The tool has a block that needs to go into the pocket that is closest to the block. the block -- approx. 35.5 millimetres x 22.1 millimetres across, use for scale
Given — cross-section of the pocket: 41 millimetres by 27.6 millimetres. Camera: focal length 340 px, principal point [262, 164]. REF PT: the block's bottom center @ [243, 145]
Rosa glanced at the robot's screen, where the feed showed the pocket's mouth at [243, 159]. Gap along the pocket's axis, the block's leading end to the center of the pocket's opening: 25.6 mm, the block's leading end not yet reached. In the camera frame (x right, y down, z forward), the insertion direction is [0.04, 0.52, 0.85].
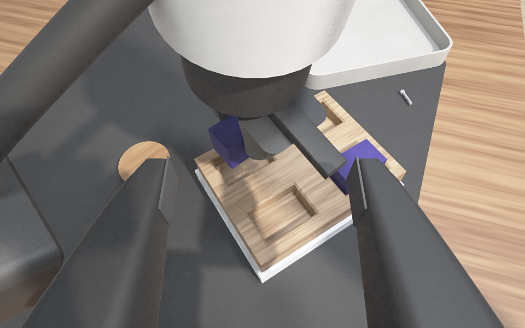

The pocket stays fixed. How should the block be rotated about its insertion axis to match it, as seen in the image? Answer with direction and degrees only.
clockwise 6 degrees
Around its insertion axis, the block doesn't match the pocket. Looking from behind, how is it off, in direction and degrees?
Counter-clockwise by 6°
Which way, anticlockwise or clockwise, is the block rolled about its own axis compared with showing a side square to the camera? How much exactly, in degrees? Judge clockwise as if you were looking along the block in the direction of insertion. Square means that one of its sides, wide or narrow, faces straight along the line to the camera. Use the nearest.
28 degrees anticlockwise
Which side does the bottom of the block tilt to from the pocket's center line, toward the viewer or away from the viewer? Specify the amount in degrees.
2 degrees toward
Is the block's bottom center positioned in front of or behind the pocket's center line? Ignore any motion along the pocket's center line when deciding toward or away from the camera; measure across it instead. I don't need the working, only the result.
In front
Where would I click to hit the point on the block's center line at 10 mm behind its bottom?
[241, 136]
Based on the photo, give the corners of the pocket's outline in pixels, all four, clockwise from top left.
[211, 159], [256, 135], [275, 159], [228, 185]
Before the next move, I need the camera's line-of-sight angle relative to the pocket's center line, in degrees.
33
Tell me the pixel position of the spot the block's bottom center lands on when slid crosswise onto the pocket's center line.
[239, 139]
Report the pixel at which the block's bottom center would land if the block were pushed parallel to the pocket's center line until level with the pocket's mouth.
[246, 164]
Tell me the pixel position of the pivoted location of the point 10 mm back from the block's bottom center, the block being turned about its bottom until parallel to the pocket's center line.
[242, 136]
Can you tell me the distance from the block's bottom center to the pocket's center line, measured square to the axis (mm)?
5.5
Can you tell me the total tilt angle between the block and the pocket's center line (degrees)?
2
